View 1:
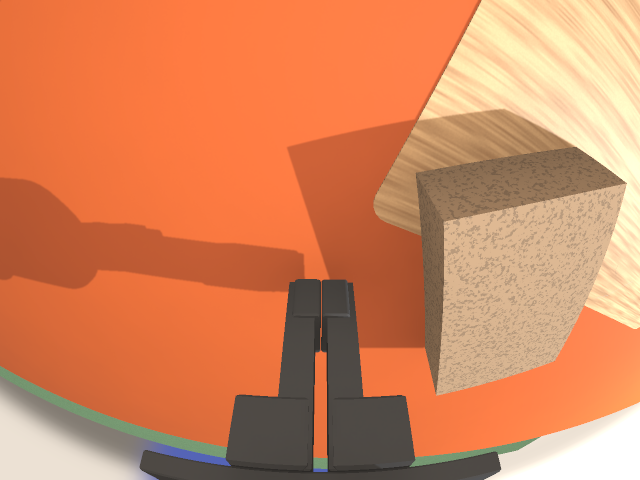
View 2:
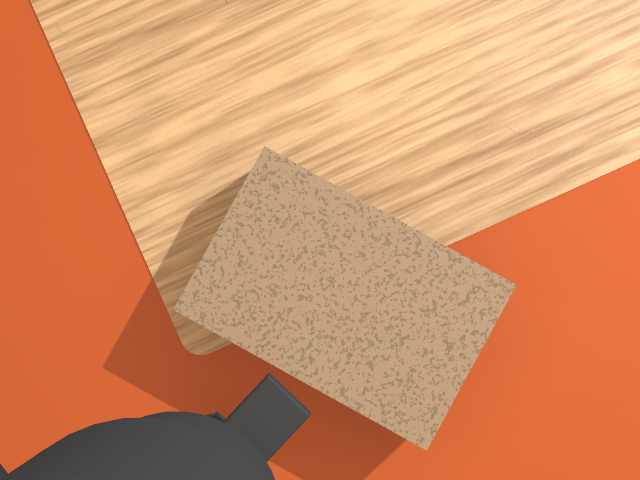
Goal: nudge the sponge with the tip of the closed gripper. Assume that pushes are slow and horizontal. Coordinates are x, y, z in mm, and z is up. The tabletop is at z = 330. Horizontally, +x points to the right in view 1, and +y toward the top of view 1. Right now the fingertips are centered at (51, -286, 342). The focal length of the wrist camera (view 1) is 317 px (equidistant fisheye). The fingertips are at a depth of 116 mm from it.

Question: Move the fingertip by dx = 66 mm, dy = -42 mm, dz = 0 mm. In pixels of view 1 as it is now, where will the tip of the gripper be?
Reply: (455, 352)

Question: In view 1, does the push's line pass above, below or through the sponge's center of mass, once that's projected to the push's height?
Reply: Below it

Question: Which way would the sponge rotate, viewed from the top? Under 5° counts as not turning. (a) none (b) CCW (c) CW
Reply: b

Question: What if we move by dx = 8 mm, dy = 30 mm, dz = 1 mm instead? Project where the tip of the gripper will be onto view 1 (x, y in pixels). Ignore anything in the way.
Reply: (348, 235)

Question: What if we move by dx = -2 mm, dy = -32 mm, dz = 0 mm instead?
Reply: (317, 348)

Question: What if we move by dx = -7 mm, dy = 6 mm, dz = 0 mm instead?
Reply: (301, 287)

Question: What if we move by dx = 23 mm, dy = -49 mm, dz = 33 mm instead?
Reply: (374, 428)

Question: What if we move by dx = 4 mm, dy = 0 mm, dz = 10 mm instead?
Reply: (333, 321)
